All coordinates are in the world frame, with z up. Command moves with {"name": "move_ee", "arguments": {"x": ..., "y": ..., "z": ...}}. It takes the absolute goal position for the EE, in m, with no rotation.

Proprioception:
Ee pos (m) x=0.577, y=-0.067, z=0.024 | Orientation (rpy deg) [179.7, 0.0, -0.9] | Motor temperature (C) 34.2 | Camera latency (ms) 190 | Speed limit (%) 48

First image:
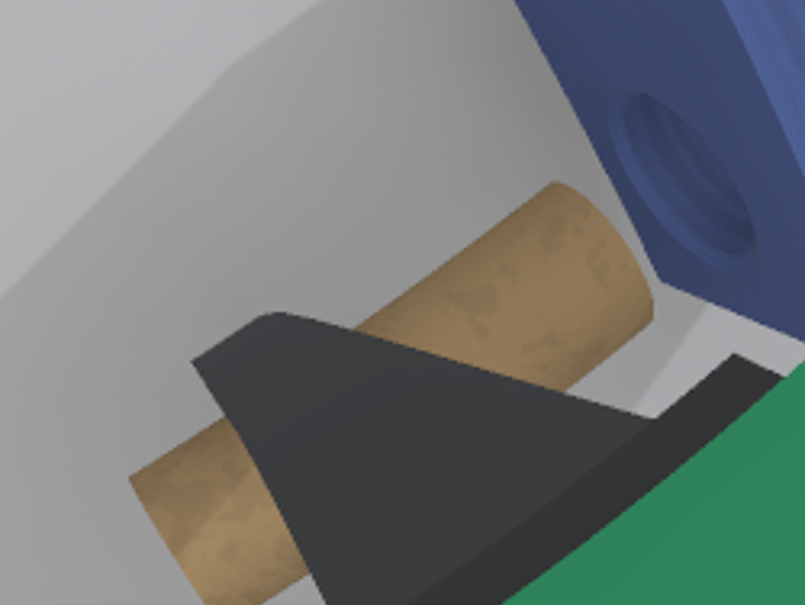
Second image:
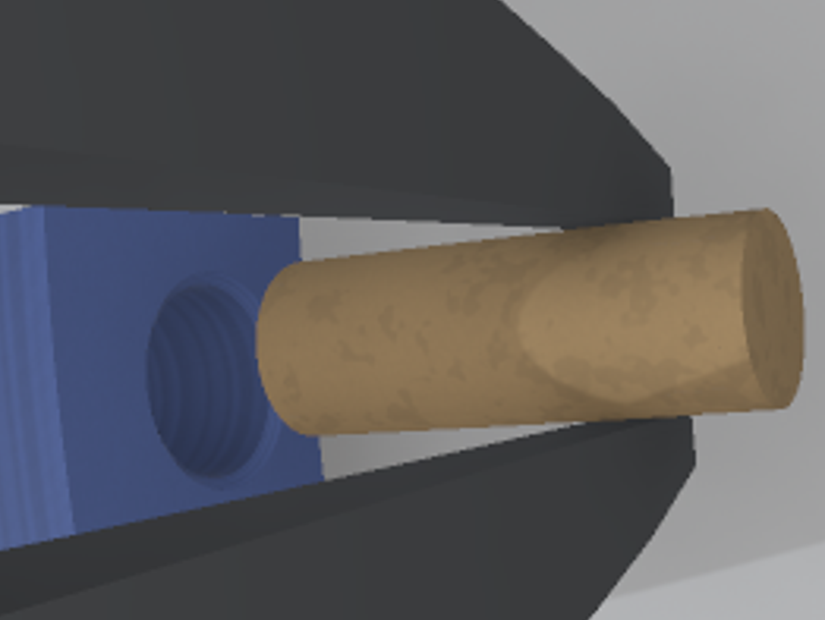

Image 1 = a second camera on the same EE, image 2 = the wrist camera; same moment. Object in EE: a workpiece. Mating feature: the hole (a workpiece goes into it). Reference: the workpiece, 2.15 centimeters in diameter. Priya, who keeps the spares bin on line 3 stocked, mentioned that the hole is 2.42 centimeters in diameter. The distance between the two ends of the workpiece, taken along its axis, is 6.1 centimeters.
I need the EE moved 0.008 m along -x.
{"name": "move_ee", "arguments": {"x": 0.569, "y": -0.067, "z": 0.024}}
